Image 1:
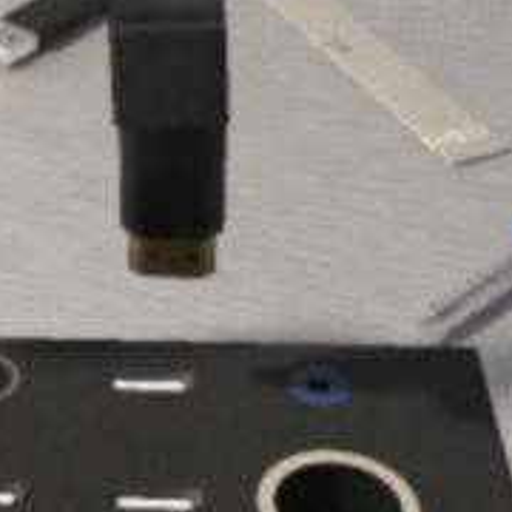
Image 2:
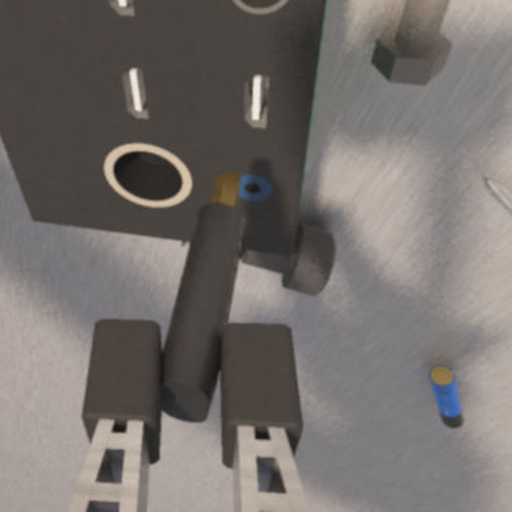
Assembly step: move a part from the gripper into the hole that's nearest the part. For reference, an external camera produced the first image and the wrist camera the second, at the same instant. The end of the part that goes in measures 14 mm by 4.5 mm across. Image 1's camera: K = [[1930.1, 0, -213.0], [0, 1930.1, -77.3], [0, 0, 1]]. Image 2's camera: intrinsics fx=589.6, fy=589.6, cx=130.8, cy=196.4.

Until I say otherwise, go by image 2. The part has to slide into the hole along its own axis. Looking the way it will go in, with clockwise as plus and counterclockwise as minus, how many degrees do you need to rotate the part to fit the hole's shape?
-2.4°

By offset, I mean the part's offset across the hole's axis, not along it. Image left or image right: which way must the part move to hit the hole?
Image right

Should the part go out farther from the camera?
No
